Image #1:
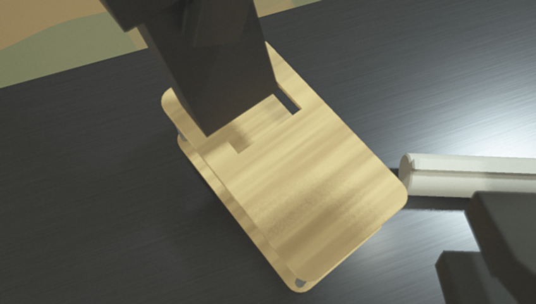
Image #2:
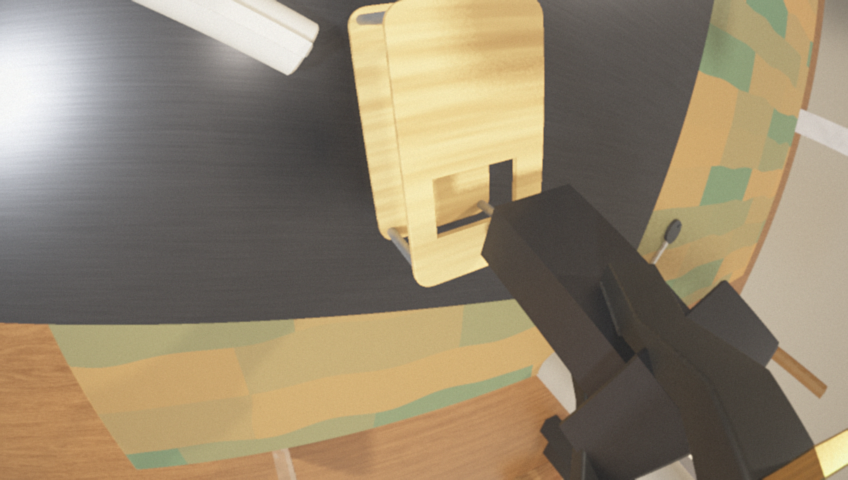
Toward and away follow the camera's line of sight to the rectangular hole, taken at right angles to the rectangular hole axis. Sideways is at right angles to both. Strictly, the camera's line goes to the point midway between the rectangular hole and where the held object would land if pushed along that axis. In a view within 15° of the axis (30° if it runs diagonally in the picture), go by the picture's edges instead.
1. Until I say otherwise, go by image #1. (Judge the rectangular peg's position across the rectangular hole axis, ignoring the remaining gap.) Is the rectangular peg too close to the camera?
Yes.

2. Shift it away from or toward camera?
Away

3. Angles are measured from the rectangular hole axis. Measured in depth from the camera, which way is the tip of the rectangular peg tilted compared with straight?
Toward the camera

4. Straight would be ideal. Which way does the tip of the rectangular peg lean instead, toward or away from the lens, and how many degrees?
Toward the lens, 13°

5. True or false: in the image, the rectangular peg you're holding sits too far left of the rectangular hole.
True

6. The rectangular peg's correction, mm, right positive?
10.9 mm

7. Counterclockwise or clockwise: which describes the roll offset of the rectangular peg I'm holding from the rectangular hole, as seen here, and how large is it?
Clockwise, 3°.

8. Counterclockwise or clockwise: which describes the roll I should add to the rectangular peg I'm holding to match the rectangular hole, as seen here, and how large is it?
Counterclockwise, 3°.

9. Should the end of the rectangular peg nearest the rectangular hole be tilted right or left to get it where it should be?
left
